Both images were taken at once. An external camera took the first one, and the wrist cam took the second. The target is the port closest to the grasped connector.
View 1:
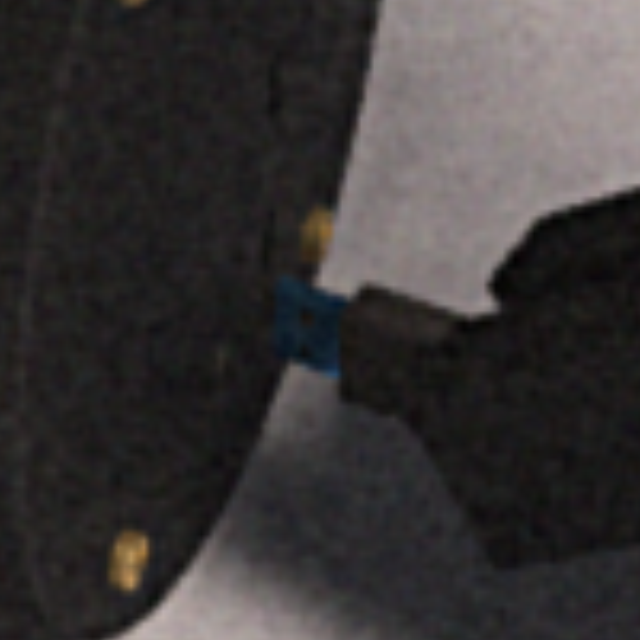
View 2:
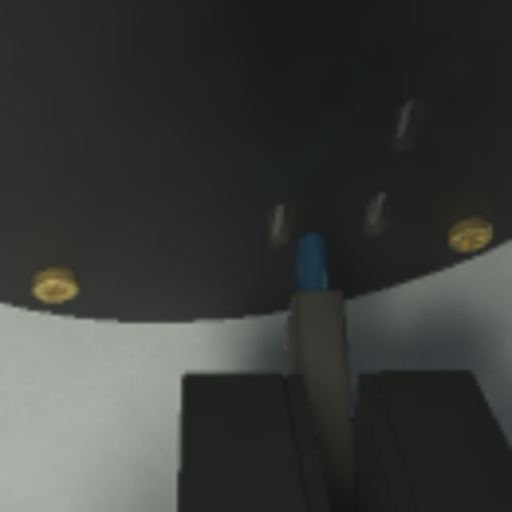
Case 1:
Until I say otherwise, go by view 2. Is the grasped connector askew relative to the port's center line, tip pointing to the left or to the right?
Right
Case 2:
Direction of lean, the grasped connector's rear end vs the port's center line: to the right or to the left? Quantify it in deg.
Left, 7.6°
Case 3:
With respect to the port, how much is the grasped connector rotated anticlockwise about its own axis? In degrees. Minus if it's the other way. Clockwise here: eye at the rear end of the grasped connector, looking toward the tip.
0.0
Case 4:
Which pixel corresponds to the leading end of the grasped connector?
[308, 252]
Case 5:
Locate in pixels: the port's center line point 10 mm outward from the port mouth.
[298, 308]
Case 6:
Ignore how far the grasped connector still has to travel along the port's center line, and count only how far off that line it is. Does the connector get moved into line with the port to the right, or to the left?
left
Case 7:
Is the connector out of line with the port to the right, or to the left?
right
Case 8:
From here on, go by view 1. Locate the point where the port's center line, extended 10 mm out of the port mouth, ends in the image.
[335, 355]
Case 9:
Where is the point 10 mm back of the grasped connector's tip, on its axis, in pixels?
[383, 352]
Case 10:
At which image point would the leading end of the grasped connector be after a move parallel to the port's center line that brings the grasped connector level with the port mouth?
[232, 305]
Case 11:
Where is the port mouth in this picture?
[223, 328]
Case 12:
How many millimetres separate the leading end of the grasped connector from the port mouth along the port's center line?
4 mm
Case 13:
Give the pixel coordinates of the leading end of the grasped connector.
[277, 316]
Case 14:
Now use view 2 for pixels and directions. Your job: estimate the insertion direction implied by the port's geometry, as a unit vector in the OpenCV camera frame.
[-0.14, -0.87, 0.47]
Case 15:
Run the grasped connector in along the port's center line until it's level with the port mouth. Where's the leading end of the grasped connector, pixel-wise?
[300, 219]
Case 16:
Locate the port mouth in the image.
[280, 225]
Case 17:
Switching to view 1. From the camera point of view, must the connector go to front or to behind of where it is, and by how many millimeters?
To front, 1 mm
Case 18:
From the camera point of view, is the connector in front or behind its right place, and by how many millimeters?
Behind, 1 mm
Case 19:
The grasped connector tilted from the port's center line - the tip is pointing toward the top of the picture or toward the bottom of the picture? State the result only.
Up
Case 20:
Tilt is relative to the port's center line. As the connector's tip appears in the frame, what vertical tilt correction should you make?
Tip tilted down
